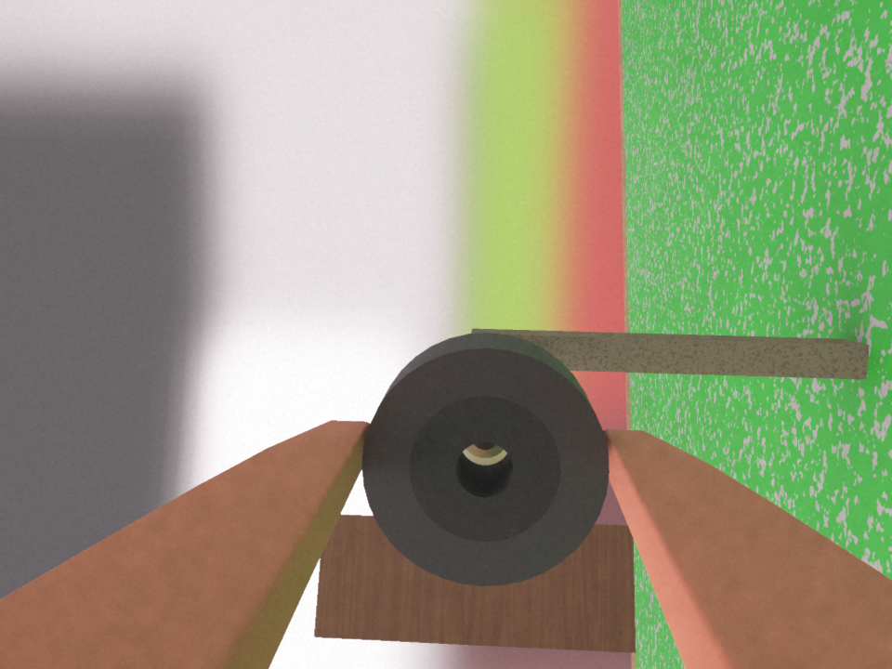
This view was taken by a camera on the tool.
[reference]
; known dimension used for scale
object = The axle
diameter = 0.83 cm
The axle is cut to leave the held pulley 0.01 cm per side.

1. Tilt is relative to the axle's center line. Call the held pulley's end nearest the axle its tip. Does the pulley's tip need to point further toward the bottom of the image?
Yes
